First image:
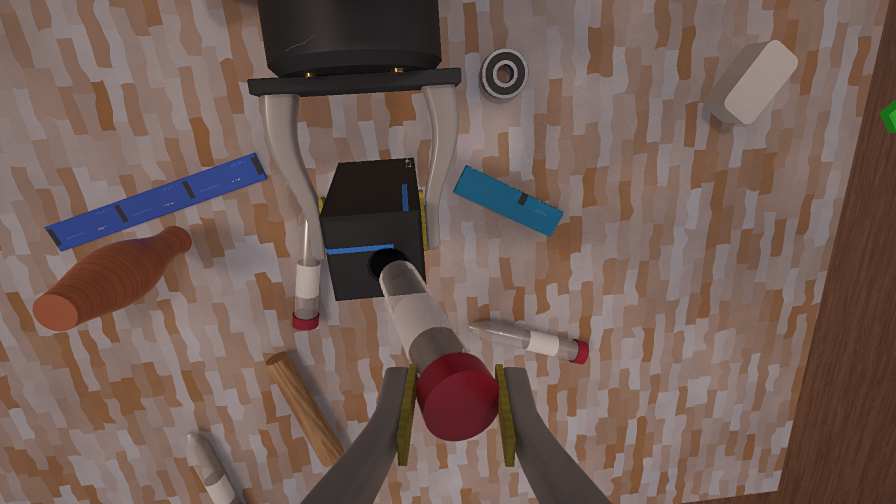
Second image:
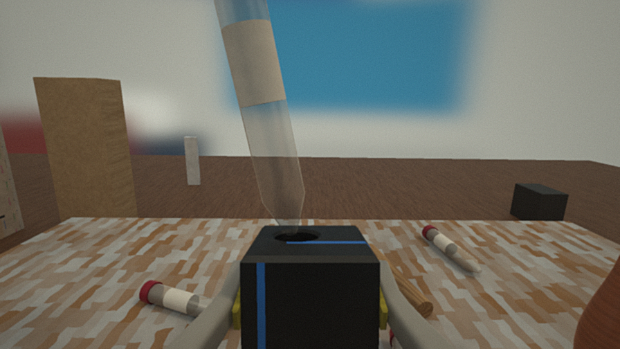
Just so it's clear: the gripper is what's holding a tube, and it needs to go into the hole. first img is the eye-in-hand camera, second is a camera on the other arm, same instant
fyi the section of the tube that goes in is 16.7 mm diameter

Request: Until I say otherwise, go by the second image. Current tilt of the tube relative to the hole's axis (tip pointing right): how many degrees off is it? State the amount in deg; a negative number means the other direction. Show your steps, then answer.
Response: Tip at (291, 233)
50 mm back along its center line: (263, 104)
If it were straight, that would be at (291, 104)
The difference has a component of 26.6 px left
At about 2.73 px/mm, that's 26.6 / 2.73 = 9.7 mm
Its back end leans asin(9.7 / 50) = 11° that way, so its tip points right
So: 11
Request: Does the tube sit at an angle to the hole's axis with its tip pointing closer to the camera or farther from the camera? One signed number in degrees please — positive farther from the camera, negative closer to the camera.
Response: 10
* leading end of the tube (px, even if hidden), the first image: (393, 267)
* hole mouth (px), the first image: (388, 266)
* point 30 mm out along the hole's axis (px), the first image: (388, 305)
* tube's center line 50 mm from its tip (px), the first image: (417, 314)
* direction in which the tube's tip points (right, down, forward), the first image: [-0.28, -0.30, 0.91]
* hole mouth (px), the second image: (296, 234)
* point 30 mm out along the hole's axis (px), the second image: (296, 158)
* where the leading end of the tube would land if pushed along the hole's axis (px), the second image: (291, 234)
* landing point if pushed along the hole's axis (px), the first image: (393, 266)
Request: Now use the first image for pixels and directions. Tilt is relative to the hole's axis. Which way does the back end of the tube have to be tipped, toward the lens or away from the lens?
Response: Away from the lens
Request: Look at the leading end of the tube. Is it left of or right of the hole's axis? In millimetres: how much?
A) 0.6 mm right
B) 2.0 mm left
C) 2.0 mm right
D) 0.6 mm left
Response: C
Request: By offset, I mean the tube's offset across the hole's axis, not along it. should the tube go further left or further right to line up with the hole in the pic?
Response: further left
